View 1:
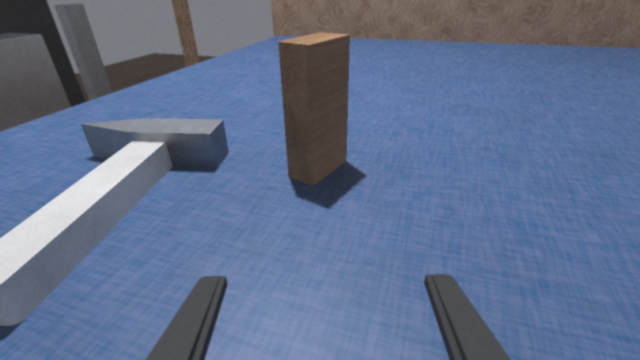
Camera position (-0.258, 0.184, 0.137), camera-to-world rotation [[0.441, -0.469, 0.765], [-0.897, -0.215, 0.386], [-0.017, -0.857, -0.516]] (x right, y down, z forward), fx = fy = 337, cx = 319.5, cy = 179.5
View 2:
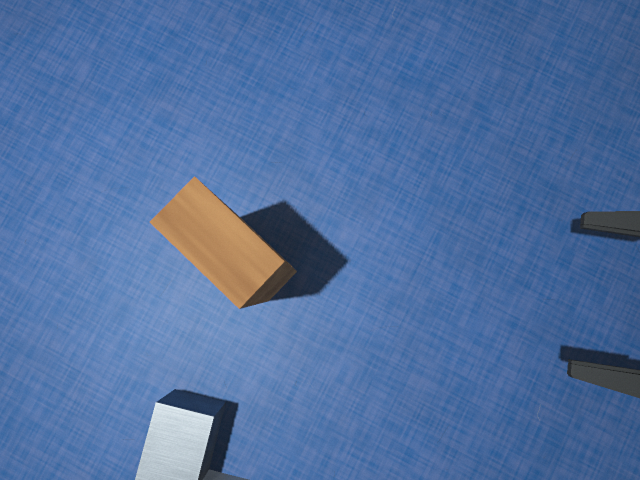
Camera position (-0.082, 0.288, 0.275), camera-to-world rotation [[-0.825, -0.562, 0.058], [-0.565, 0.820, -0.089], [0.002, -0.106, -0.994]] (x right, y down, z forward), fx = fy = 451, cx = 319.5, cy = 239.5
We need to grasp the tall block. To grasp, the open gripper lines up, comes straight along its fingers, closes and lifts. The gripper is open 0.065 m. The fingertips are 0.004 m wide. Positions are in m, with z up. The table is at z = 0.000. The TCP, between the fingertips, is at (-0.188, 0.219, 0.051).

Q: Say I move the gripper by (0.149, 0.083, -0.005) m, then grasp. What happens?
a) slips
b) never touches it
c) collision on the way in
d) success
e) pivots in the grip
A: d

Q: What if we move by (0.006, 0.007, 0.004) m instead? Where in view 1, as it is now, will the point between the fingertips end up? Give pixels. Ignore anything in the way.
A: (315, 252)

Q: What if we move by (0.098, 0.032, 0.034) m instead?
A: (348, 86)
